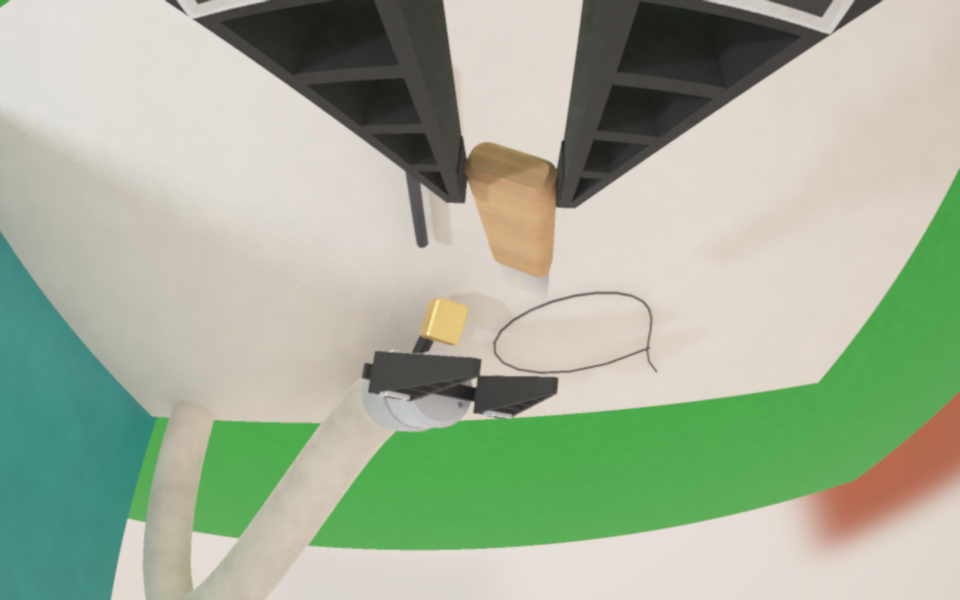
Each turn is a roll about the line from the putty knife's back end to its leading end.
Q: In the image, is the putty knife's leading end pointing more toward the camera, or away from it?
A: away
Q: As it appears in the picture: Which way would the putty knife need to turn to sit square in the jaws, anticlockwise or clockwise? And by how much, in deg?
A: anticlockwise, 20 degrees
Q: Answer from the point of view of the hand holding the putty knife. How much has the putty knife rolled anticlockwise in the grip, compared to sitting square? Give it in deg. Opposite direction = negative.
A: -20
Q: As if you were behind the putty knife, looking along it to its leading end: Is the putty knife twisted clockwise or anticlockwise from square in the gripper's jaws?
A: clockwise
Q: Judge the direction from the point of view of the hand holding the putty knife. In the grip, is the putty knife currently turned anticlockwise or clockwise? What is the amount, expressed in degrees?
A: clockwise, 20 degrees
